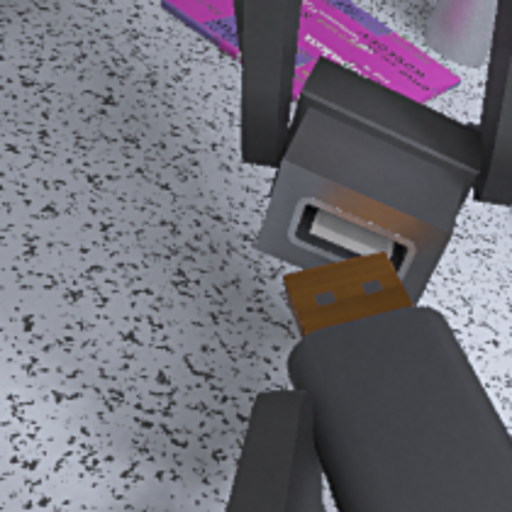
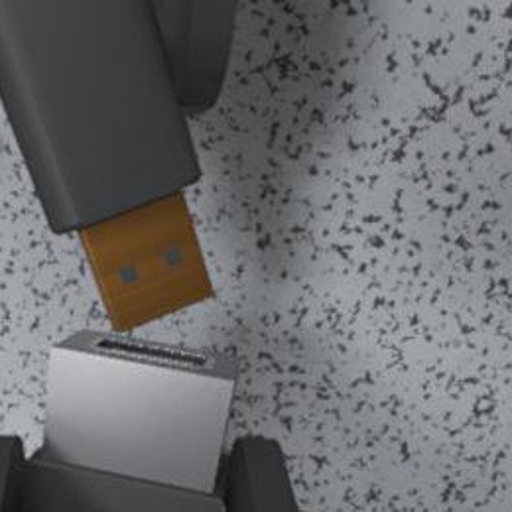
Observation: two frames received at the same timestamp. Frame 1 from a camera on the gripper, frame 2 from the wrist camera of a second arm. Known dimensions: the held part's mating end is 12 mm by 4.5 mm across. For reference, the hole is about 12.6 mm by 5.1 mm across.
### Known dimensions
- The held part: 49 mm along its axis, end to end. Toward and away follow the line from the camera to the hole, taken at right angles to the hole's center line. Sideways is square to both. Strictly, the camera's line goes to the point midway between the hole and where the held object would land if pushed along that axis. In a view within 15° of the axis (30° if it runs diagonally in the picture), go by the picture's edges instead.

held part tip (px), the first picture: [336, 276]
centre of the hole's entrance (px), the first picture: [351, 242]
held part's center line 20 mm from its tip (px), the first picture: [391, 398]
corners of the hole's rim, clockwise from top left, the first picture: [306, 201], [410, 247], [394, 280], [293, 237]
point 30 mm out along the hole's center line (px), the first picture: [290, 422]
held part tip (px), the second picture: [163, 313]
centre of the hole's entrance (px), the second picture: [151, 352]
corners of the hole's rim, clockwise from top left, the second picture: [93, 346], [104, 338], [208, 357], [202, 367]
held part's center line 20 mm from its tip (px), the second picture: [102, 132]
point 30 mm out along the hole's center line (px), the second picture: [196, 53]
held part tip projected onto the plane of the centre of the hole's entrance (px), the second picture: [157, 349]
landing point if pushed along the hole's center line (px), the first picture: [343, 256]
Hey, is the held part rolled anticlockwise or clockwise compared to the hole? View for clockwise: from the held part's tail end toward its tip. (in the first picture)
anticlockwise
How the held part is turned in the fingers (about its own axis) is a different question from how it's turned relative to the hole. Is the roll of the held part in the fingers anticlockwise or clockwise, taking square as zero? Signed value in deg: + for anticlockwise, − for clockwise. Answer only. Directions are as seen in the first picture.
+1
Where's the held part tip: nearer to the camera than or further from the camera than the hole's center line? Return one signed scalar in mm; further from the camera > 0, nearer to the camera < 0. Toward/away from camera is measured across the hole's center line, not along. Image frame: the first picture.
+2.2
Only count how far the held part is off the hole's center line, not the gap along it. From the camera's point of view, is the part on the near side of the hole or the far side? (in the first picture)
The far side.
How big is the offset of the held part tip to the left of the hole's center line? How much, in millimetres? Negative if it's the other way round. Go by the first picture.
+0.4
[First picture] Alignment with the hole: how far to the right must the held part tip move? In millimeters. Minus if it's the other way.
+0.4
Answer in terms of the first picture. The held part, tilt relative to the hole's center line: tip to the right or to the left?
left
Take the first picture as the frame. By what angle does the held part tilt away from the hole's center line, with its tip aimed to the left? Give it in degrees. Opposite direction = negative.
+27
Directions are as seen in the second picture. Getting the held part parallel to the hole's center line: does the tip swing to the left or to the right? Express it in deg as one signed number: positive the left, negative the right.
+27
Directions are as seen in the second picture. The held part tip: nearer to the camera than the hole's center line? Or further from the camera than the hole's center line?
further
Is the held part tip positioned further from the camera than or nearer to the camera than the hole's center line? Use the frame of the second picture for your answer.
further
